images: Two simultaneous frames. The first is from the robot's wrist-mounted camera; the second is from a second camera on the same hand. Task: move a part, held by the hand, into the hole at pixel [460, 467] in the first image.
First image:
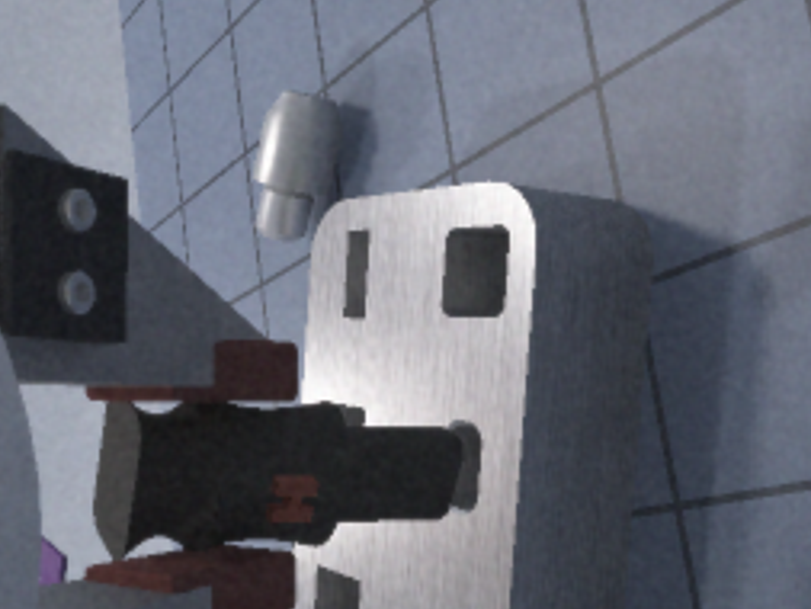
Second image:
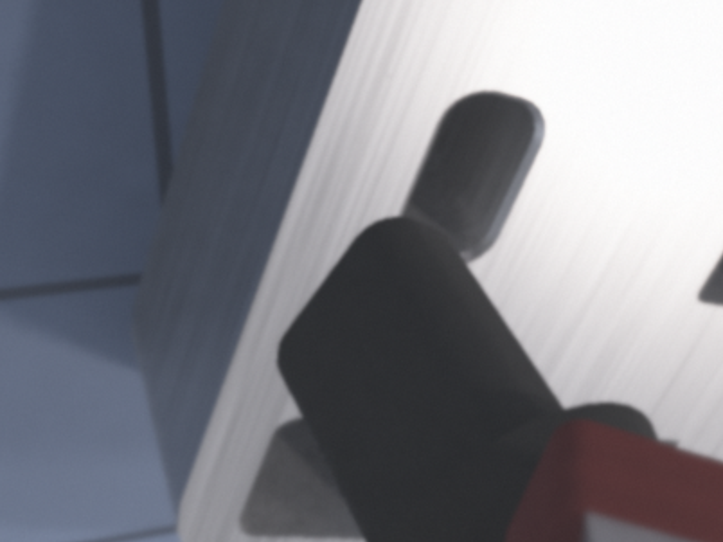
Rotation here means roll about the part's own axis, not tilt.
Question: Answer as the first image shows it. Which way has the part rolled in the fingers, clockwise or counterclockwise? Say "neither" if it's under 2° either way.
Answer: Clockwise

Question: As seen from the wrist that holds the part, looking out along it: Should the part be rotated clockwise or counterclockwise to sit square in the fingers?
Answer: Counterclockwise

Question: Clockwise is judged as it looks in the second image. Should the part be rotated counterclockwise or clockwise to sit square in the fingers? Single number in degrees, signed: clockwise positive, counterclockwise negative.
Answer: -21

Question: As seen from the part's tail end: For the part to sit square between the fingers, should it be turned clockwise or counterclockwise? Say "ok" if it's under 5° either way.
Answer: Counterclockwise
